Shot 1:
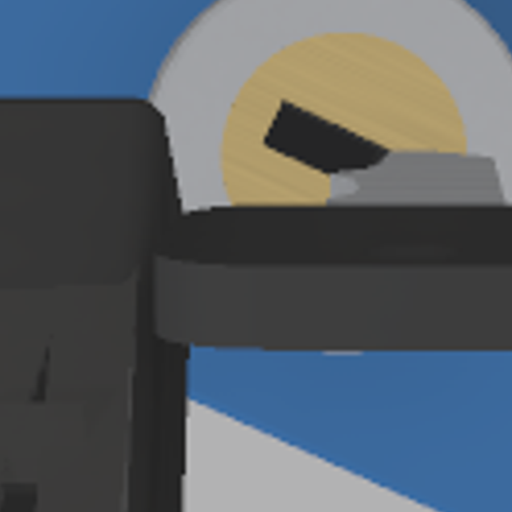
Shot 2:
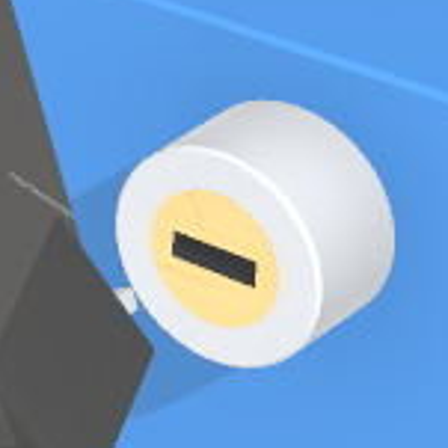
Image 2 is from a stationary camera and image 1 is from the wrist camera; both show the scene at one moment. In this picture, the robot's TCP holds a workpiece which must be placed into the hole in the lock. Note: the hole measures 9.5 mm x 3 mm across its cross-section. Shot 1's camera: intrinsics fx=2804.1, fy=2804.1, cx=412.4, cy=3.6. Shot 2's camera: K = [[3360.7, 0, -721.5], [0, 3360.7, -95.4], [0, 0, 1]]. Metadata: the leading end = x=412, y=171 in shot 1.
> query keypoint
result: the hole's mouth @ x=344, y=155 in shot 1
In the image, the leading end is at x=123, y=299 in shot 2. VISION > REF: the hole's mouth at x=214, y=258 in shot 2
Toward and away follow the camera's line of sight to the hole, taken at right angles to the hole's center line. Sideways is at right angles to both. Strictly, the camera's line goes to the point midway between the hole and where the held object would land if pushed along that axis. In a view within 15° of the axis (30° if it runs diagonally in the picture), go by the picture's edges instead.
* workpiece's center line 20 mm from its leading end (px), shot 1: x=412, y=214
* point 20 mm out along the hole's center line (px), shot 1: x=379, y=169
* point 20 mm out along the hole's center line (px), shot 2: x=93, y=336
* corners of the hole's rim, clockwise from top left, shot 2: x=173, y=229, x=256, y=262, x=255, y=288, x=172, y=255
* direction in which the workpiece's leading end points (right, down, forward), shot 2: [0.69, -0.23, 0.69]
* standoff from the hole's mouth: 11 mm
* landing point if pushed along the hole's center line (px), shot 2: x=189, y=256
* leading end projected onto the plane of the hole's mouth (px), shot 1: x=391, y=163
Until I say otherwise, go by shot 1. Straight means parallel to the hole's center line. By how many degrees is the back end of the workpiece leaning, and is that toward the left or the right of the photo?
7°, toward the left.
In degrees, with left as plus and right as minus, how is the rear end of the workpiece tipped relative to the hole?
+7°
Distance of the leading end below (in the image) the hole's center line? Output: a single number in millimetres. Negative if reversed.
0
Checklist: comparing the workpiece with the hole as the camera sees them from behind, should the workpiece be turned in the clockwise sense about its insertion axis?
Yes
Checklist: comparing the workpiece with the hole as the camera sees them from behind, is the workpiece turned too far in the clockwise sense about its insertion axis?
No
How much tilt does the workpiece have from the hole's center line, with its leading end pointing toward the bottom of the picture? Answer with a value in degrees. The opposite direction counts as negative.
-4
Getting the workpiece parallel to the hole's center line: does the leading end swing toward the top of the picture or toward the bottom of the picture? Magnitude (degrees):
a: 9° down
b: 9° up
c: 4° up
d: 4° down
d
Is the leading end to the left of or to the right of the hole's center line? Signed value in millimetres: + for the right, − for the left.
+3
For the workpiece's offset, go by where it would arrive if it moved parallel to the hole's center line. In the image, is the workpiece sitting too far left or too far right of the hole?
Right
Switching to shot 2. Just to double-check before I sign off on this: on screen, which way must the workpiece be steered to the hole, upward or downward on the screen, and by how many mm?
Downward, 1 mm
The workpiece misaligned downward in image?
No
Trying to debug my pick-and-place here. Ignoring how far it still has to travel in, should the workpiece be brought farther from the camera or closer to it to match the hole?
Closer
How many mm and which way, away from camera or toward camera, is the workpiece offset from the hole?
2 mm away from the camera.
